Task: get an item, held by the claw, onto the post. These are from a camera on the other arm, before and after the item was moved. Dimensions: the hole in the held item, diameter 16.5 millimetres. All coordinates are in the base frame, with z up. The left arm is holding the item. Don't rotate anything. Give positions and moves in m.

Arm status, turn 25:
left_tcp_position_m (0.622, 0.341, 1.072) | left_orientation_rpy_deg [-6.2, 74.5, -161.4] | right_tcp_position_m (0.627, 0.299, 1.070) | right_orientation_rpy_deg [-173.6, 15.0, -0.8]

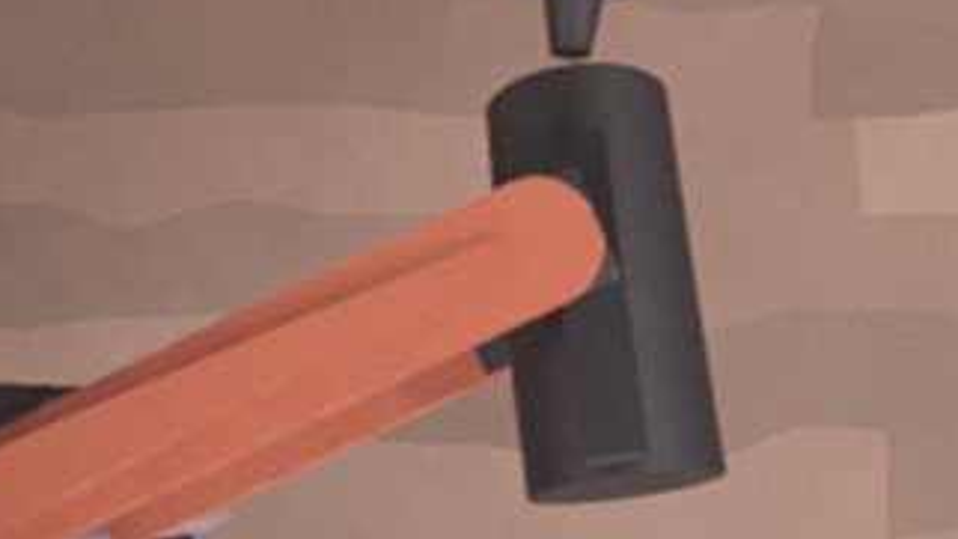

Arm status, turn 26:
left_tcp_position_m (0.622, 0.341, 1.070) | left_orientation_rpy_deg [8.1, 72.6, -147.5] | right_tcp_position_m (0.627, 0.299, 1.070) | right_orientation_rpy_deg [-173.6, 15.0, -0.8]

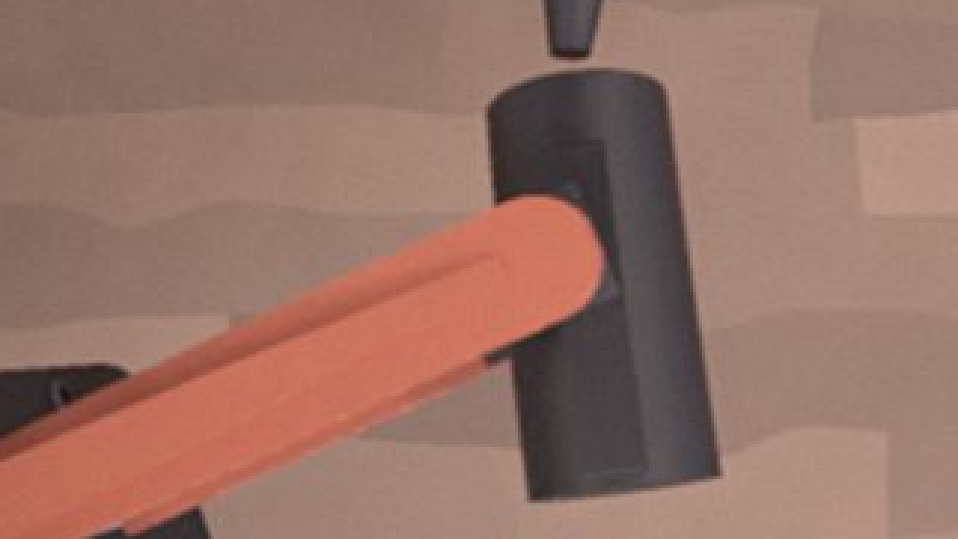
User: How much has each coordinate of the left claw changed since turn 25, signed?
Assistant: (0.000, 0.000, -0.002)
